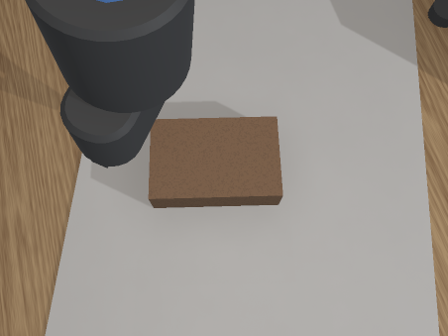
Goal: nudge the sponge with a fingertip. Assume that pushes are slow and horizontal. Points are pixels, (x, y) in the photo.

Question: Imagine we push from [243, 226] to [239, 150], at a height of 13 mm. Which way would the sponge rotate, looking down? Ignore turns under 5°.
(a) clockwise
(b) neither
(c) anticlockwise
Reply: c
